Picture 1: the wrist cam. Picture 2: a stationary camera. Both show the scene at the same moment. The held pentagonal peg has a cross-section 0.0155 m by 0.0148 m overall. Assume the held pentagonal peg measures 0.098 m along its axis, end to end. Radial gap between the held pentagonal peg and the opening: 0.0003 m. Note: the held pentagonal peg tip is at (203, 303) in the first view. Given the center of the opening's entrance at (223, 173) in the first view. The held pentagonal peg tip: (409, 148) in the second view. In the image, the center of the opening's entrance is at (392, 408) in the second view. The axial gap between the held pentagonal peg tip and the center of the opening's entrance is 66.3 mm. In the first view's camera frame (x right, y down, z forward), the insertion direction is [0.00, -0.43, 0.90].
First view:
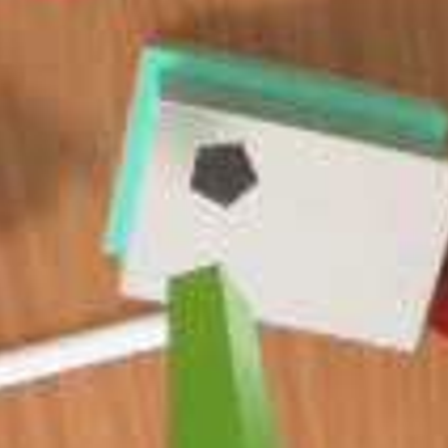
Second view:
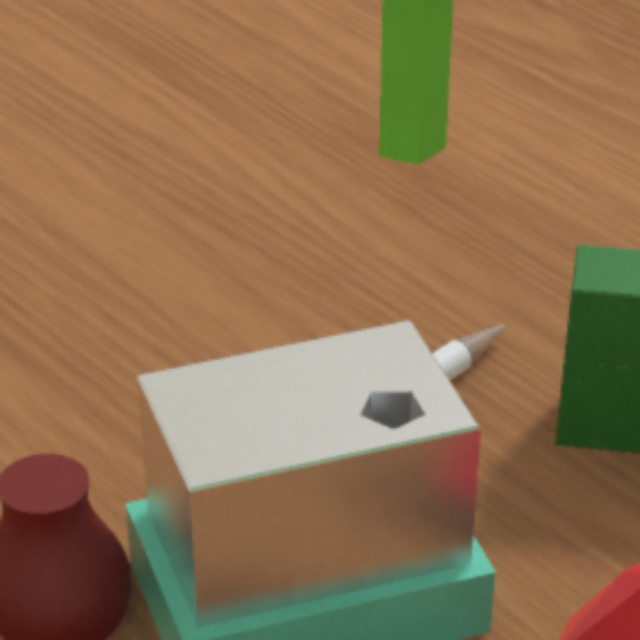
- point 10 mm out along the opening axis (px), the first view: (225, 184)
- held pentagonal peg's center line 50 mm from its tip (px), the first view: (215, 433)
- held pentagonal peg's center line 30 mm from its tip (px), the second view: (414, 23)
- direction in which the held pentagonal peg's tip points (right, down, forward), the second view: [0.01, 0.71, 0.70]
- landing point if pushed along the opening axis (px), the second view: (401, 386)
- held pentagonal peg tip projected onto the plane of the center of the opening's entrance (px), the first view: (194, 200)
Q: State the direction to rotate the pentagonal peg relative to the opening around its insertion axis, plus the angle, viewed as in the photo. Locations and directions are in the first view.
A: clockwise, 11.4°
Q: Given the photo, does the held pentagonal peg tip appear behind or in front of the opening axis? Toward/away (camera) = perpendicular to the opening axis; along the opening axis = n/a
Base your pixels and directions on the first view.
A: behind
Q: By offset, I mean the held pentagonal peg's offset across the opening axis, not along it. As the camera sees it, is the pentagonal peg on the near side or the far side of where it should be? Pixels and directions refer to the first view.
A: the far side
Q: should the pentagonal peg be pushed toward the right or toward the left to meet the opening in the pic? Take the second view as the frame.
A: toward the left
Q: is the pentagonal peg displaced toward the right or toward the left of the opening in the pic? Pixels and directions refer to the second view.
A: toward the right
